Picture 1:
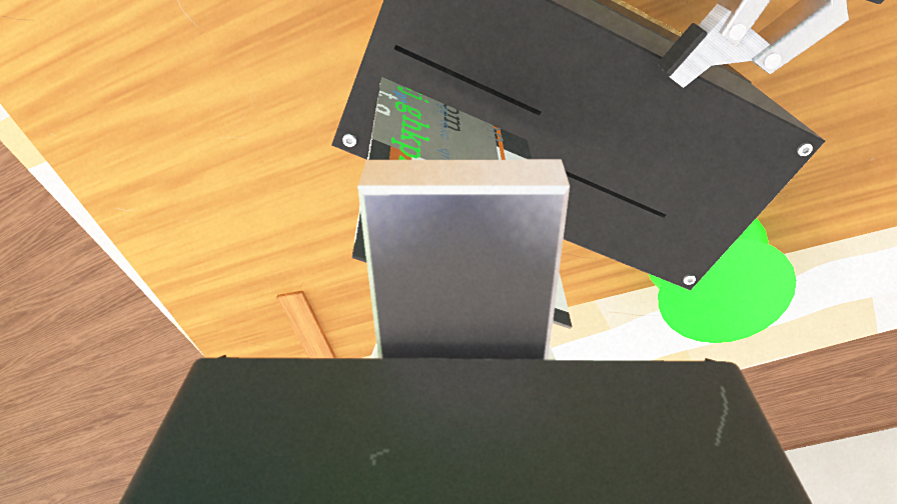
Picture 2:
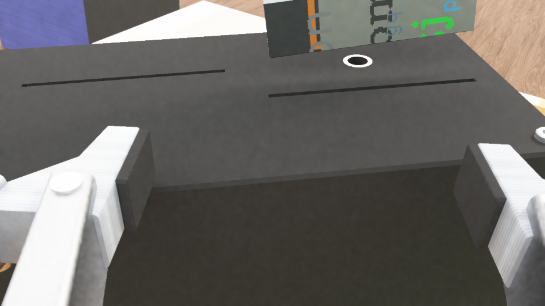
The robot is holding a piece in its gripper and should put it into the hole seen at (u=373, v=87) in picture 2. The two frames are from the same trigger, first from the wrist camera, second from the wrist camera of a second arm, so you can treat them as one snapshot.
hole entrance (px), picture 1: [469, 81]
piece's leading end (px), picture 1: [457, 110]
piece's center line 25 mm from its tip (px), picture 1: [459, 149]
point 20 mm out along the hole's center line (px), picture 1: [471, 102]
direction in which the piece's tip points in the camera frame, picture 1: [-0.02, -0.66, 0.75]
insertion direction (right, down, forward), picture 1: [0.01, -0.57, 0.82]
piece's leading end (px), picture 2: [371, 43]
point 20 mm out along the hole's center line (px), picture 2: [382, 12]
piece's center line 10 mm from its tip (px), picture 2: [371, 5]
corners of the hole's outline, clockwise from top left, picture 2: [270, 94], [471, 78], [474, 81], [271, 97]
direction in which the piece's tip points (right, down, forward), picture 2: [0.11, 0.85, 0.51]
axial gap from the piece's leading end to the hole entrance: 8.5 mm
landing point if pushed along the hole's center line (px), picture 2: [368, 73]
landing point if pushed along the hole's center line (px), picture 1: [457, 101]
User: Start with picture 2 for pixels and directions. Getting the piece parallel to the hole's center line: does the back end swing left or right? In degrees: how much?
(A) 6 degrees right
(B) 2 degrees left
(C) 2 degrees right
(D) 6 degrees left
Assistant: A
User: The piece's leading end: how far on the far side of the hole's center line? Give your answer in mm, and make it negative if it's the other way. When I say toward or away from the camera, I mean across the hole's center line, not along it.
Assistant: +8.1
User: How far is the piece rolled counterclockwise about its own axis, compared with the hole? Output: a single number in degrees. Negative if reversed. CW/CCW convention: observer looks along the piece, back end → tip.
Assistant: -1
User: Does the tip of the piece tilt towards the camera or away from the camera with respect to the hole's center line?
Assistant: towards
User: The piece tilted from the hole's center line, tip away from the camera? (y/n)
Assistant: no
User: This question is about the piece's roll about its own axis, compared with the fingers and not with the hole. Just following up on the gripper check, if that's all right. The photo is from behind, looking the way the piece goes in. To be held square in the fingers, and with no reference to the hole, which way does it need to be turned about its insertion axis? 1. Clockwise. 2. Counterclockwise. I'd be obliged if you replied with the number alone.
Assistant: 2
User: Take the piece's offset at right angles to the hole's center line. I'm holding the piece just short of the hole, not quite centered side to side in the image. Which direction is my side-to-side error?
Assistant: Leftward.
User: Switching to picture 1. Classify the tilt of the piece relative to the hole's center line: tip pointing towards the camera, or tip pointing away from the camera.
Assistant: towards
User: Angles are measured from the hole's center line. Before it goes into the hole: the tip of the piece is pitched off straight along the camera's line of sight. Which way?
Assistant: Toward the lens
